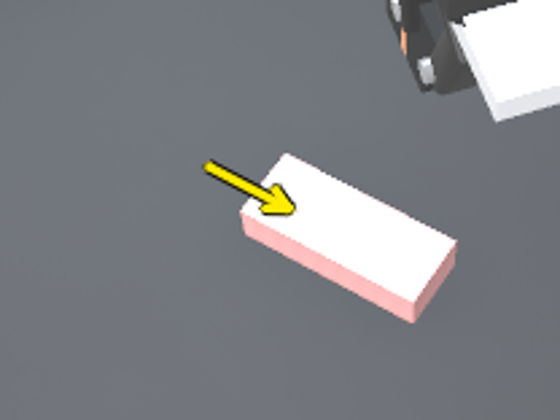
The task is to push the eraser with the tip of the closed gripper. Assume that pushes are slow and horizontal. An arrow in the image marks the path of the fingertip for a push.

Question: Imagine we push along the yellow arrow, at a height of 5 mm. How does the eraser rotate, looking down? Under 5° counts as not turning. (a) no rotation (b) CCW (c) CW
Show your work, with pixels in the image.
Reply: The push goes from (209, 166) to (289, 208).
In the image, it goes mostly right.
The center of mass is at (348, 237).
The push's line passes through the center of mass.
Pushing right, through the center of mass, slides it with almost no turn.
Answer: a
